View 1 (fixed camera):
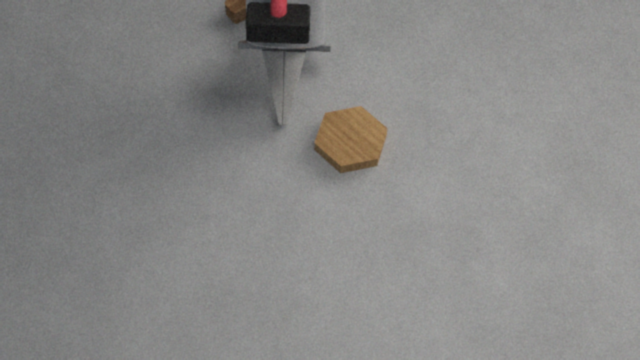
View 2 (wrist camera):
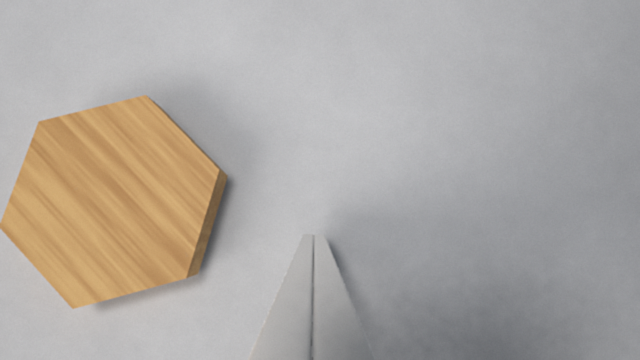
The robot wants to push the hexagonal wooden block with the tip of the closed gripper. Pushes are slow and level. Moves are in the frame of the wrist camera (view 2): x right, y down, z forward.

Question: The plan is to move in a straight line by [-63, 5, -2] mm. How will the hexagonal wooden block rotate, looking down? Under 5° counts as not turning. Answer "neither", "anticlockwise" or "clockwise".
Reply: clockwise

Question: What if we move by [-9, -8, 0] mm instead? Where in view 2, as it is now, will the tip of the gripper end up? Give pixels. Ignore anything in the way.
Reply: [288, 227]
